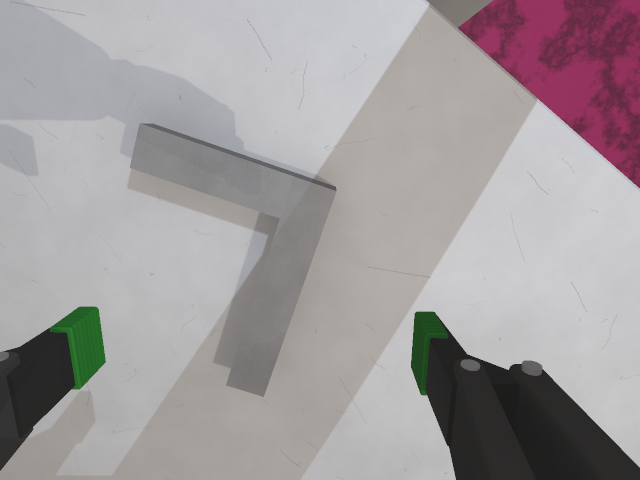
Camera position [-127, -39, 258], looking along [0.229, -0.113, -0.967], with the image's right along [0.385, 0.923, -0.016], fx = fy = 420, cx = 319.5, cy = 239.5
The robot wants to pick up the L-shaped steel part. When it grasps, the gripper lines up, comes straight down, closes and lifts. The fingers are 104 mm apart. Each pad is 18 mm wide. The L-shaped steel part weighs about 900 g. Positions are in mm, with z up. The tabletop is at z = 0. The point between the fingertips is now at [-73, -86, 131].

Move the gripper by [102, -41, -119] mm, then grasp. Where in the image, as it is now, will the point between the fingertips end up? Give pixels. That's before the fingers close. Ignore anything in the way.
[294, 400]

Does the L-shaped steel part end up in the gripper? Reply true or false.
false
